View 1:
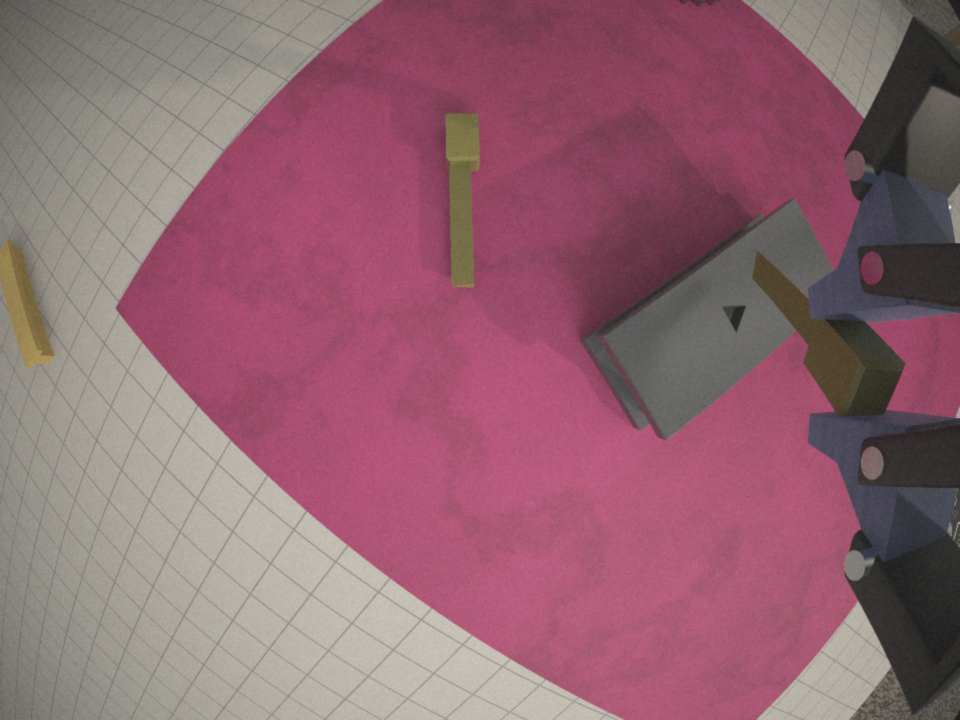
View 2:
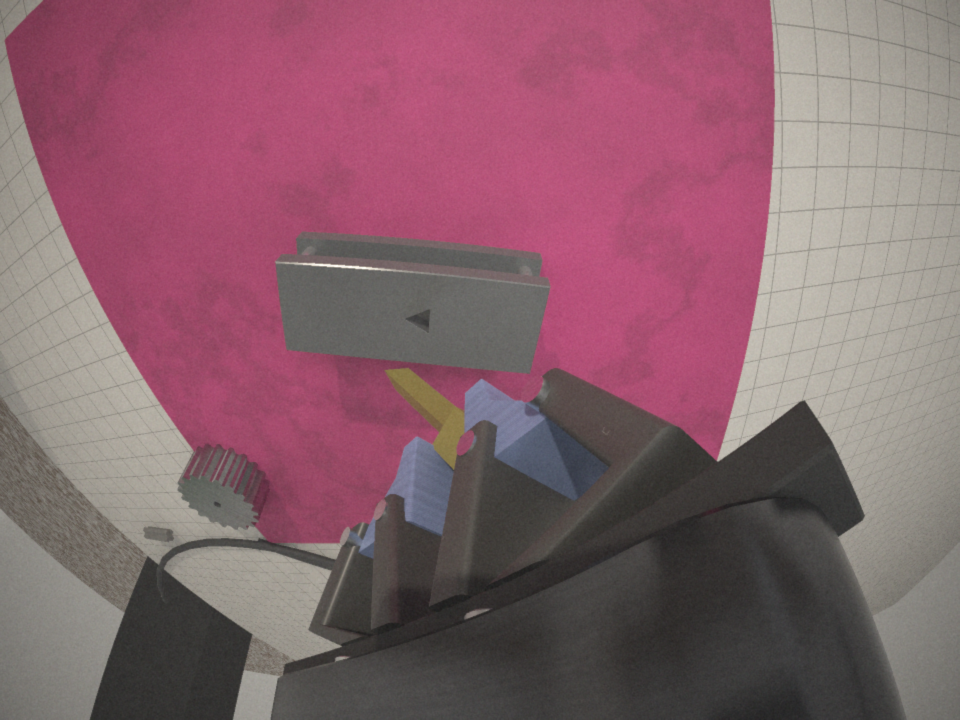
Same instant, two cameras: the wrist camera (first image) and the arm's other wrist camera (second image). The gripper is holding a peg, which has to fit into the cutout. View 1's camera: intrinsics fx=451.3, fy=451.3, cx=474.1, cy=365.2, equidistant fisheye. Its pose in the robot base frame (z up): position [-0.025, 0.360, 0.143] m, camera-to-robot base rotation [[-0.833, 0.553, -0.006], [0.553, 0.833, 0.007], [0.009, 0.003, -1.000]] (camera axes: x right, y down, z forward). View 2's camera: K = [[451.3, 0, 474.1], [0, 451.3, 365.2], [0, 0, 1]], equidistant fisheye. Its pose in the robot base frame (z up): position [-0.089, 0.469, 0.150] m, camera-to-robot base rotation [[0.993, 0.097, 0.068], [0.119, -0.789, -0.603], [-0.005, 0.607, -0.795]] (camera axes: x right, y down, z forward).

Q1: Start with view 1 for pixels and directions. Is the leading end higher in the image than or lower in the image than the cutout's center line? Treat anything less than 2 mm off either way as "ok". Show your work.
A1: Leading end at [762, 265], cutout at [734, 314]
Gap along the axis ≈ 16.8 mm
Pushed straight in, it lands at [729, 276]
Its miss has a component of 38.5 px up in the image
Scale that way ≈ 3.4 px/mm
Offset = 38.5 / 3.4 = 11.3 mm
Answer: Higher

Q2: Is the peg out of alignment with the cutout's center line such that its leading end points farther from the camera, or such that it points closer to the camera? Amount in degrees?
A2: Farther, 22°

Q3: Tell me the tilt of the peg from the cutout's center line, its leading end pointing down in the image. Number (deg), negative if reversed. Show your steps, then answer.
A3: Leading end at [762, 265]
50 mm back along its center line: [852, 364]
If it were straight, that would be at [907, 216]
The difference has a component of 129.4 px down in the image
At about 5.79 px/mm, that's 129.4 / 5.79 = 22.3 mm
Its rear end leans asin(22.3 / 50) = 26° that way, so its leading end points up in the image
Answer: -26

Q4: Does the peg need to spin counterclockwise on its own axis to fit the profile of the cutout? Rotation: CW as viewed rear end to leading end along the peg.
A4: Yes
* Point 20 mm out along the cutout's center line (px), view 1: [774, 307]
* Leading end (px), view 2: [396, 376]
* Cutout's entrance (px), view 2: [421, 320]
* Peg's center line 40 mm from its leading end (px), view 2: [457, 431]
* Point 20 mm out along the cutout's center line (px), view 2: [413, 357]
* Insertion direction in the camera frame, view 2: [0.00, -0.61, 0.79]
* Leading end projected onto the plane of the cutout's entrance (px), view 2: [403, 344]

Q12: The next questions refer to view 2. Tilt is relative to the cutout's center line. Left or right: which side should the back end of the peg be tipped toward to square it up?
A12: Left

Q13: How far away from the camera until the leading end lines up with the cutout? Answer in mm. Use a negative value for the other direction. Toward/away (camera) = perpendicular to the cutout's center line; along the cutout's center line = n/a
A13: -10.8
